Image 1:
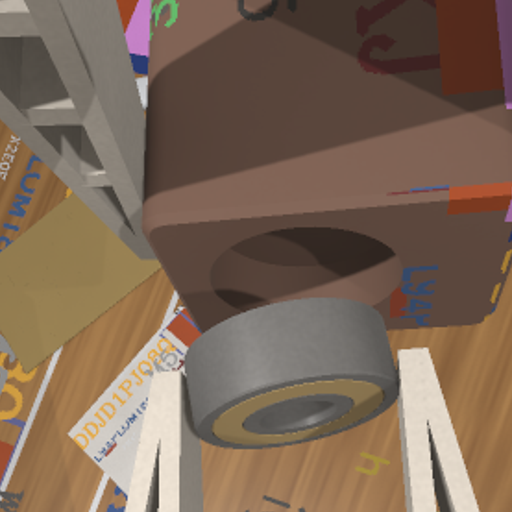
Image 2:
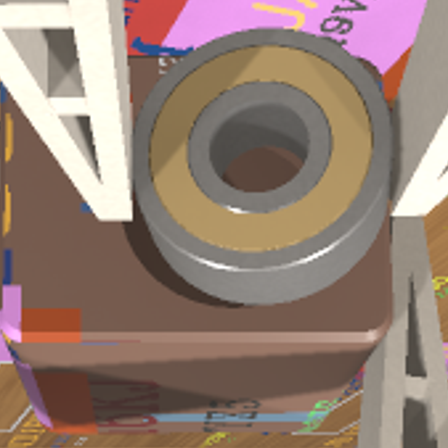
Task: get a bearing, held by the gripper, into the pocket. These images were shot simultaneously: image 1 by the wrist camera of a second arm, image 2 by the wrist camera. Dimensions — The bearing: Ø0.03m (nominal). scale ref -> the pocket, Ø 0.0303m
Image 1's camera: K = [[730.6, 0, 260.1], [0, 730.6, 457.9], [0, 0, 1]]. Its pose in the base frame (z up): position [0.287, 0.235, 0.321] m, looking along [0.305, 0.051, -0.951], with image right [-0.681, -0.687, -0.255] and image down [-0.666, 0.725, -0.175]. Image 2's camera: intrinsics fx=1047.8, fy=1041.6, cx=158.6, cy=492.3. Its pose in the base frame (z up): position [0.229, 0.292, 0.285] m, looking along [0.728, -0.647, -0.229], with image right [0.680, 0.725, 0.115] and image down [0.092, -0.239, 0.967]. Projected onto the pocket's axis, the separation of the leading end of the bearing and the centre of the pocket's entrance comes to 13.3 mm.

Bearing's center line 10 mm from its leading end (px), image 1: (297, 411)
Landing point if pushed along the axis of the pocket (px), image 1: (283, 267)

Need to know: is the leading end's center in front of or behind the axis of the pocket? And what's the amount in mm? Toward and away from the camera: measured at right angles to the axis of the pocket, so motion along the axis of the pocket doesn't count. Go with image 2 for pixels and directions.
4 mm in front

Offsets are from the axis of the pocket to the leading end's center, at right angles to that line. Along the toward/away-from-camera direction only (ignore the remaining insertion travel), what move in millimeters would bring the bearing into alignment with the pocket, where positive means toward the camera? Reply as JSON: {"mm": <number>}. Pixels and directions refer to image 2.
{"mm": -4}
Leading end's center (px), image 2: (265, 189)
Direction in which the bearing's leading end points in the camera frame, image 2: [0.17, 0.17, 0.97]
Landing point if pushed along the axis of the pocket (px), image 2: (253, 233)
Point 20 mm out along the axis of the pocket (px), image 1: (307, 400)
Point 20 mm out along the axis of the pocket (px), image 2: (245, 127)

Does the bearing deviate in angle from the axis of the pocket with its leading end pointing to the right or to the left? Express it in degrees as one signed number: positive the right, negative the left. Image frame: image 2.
10.4

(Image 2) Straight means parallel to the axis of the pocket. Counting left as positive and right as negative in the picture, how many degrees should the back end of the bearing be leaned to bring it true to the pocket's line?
-10.4°
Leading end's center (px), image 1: (284, 348)
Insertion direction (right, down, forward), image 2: [-0.02, 0.17, 0.99]
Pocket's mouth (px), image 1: (305, 279)
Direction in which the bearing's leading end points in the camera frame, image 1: [-0.18, -0.95, 0.26]

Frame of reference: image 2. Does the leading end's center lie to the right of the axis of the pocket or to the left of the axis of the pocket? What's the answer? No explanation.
Right

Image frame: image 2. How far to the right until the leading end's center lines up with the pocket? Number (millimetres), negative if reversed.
-4
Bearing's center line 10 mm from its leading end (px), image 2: (259, 149)
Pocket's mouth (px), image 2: (231, 202)

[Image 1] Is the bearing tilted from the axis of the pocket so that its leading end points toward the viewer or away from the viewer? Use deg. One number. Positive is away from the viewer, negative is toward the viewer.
0.6

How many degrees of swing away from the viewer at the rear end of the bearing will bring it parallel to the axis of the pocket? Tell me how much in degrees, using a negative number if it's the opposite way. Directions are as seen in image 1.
0.6
